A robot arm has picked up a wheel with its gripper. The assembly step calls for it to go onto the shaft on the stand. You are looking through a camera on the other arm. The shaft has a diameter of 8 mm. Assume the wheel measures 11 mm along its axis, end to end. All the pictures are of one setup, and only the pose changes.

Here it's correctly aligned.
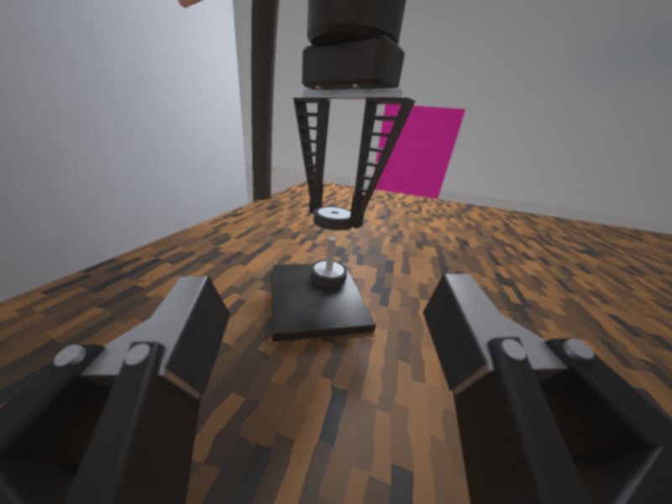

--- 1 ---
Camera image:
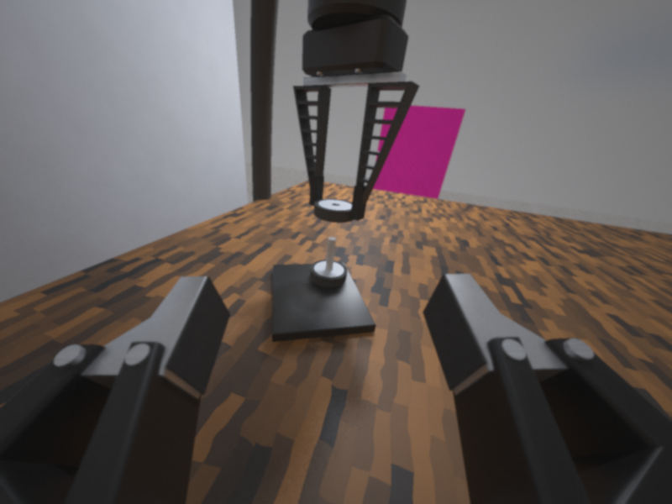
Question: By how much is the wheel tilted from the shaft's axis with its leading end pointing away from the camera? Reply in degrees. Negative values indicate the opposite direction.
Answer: 0
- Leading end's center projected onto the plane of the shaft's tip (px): [332, 239]
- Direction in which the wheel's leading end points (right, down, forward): [-0.09, 0.88, 0.47]

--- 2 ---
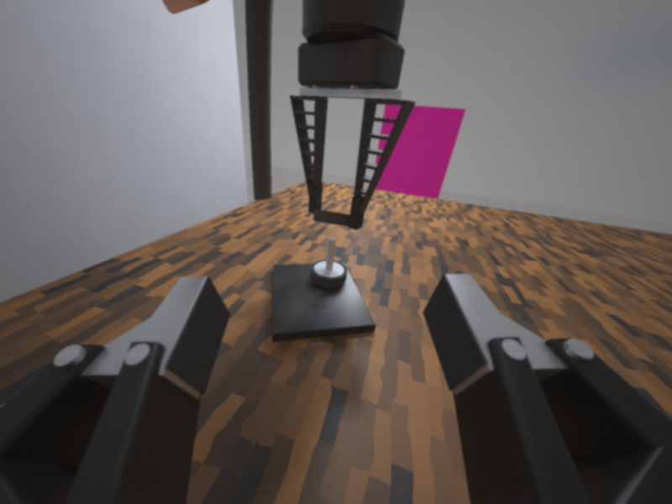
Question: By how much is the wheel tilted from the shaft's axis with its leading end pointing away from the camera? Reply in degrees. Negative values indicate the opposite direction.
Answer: -19
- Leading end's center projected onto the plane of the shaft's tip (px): [331, 239]
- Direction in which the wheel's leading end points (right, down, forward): [-0.16, 0.97, 0.16]

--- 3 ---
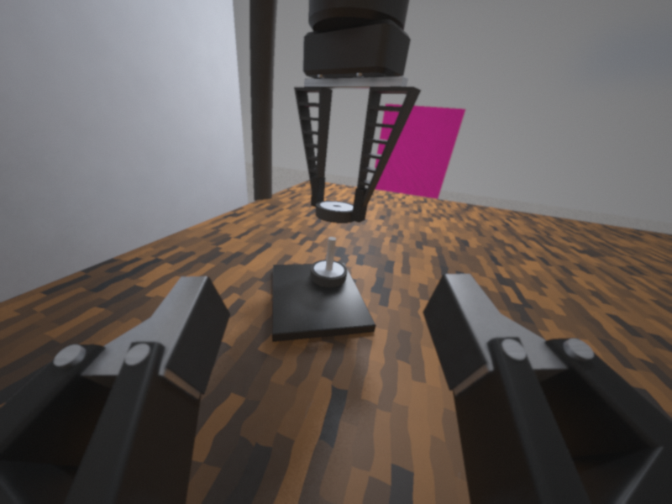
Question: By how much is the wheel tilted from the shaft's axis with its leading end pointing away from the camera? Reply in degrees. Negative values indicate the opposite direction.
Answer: -2
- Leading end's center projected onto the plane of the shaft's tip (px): [333, 238]
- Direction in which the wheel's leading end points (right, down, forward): [-0.09, 0.90, 0.43]

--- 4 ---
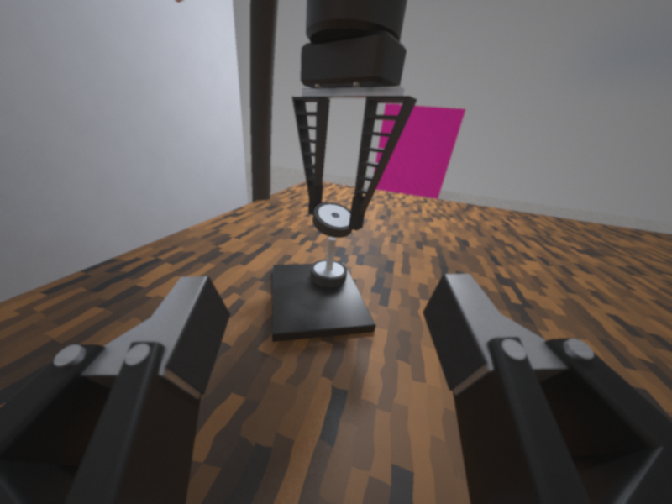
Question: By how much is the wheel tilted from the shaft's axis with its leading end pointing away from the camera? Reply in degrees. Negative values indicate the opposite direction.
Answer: 18
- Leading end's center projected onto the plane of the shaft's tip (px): [331, 239]
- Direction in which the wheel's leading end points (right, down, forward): [-0.24, 0.67, 0.70]
